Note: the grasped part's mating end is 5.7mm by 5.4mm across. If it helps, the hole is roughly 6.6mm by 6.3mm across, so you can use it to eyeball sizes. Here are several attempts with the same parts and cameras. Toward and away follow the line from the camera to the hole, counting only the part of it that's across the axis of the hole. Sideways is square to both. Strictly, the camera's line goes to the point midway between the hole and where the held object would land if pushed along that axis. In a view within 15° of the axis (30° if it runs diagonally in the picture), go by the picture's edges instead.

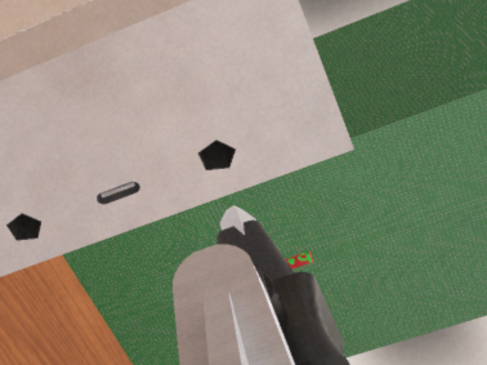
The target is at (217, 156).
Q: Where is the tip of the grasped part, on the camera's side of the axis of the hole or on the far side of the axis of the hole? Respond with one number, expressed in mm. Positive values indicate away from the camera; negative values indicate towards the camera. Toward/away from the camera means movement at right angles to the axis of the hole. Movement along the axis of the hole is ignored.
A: 0.0
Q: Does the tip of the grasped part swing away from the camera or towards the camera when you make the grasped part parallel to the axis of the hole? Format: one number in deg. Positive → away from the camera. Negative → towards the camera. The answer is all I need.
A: 0
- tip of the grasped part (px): (233, 211)
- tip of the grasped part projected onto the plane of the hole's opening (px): (217, 156)

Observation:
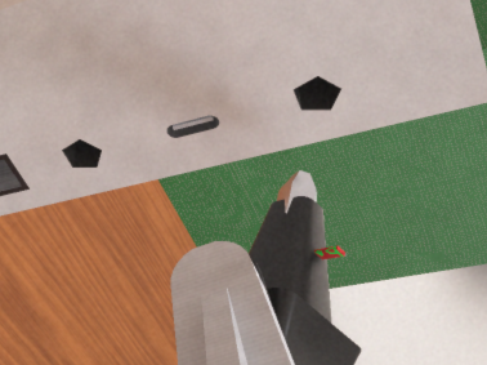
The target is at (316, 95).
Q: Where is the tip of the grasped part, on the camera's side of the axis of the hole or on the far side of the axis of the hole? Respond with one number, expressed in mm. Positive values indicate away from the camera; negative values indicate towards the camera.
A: 10.0
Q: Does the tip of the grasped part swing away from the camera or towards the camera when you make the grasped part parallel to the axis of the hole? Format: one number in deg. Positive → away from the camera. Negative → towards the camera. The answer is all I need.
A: 9
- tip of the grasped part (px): (302, 175)
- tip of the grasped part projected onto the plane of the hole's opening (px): (298, 147)

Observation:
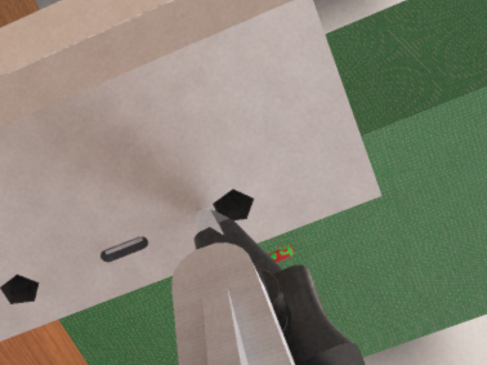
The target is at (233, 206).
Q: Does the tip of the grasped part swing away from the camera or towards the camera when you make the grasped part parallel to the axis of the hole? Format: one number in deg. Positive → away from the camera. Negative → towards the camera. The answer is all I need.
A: 3
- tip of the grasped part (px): (204, 212)
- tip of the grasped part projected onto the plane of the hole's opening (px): (203, 209)

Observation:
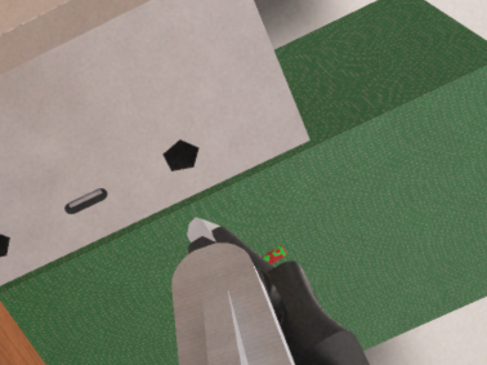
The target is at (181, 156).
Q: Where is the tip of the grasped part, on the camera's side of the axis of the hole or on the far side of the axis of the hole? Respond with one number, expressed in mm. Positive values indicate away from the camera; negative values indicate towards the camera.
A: 1.3
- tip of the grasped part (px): (196, 223)
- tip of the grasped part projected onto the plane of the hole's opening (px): (170, 167)

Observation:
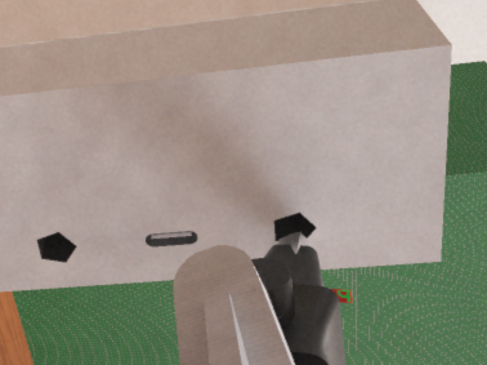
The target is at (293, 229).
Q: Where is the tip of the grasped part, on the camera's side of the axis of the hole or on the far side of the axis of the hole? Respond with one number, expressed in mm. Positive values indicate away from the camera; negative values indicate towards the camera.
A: 1.5
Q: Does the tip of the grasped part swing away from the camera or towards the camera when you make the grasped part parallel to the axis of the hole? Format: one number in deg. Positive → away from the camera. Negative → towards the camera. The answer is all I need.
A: -13
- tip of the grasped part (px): (298, 238)
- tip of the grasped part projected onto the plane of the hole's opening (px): (297, 235)

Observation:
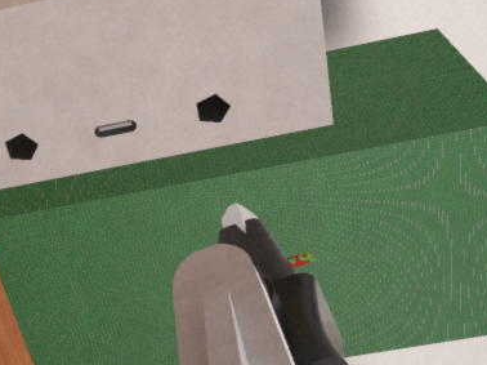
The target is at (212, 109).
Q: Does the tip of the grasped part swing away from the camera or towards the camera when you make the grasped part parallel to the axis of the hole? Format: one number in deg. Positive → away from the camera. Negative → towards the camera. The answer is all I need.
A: 1
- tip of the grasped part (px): (235, 209)
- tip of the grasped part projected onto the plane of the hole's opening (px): (205, 111)

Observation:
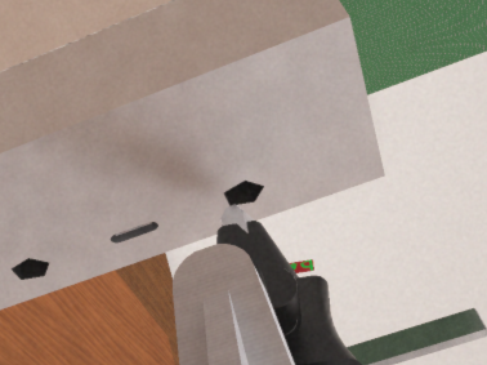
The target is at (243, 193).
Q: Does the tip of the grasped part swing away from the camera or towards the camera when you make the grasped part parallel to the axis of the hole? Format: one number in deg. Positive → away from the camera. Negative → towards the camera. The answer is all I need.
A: -17
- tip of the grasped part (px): (233, 210)
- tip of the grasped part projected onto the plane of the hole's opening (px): (227, 195)

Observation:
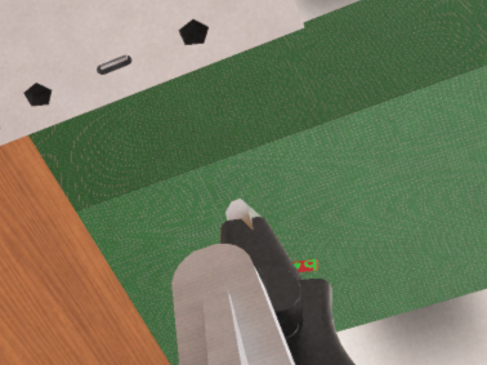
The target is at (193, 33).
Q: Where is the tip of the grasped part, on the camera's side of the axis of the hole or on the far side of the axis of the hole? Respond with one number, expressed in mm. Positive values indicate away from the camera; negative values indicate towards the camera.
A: 2.4
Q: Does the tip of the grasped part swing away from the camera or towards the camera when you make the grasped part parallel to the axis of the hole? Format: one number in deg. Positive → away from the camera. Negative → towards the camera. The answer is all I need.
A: 1
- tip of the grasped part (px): (238, 204)
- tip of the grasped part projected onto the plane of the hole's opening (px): (193, 42)
